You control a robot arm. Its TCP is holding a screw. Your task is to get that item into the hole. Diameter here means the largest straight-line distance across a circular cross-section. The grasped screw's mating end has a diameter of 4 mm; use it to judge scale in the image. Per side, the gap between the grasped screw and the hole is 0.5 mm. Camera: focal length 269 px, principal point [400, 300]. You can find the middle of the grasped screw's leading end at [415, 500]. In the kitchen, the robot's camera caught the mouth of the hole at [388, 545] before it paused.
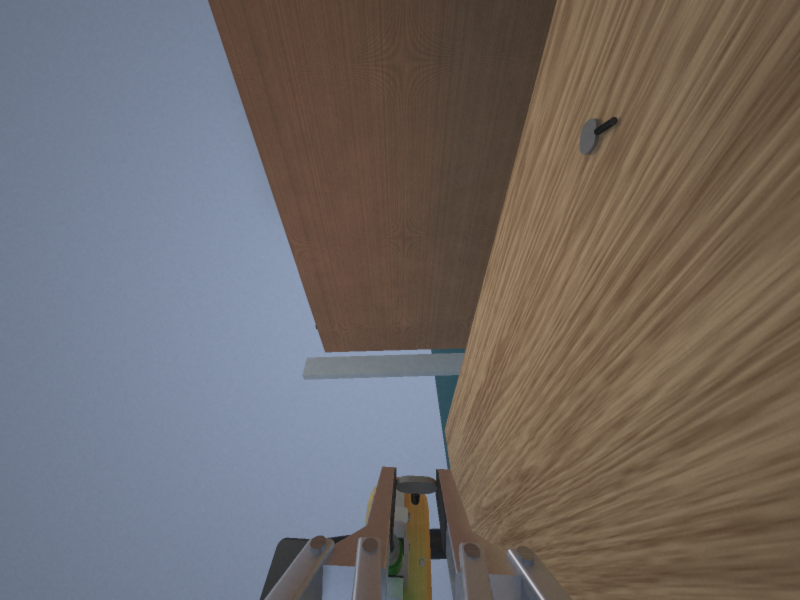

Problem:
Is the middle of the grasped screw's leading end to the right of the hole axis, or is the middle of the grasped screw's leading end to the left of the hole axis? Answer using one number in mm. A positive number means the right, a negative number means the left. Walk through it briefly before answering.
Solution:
Tip at [415, 500], hole at [388, 545]
Gap along the axis ≈ 0.9 mm
Pushed straight in, it lands at [415, 501]
Its miss has a component of 26.8 px to the right
Scale that way ≈ 2.27 px/mm
Offset = 26.8 / 2.27 = 11.8 mm
=> 11.8

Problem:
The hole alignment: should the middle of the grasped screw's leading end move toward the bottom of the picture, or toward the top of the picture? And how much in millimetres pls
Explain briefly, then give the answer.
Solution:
Tip at [415, 500], hole at [388, 545]
Gap along the axis ≈ 0.9 mm
Pushed straight in, it lands at [415, 501]
Its miss has a component of 44.7 px toward the top of the picture
Scale that way ≈ 2.84 px/mm
Offset = 44.7 / 2.84 = 15.7 mm
=> Down, 15.7 mm
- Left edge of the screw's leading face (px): [410, 500]
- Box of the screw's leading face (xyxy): [410, 495, 419, 505]
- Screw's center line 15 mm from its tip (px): [416, 487]
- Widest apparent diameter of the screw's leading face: 10 px
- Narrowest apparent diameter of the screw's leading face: 9 px
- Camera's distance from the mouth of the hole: 15.2 cm
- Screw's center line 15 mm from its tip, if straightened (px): [416, 487]
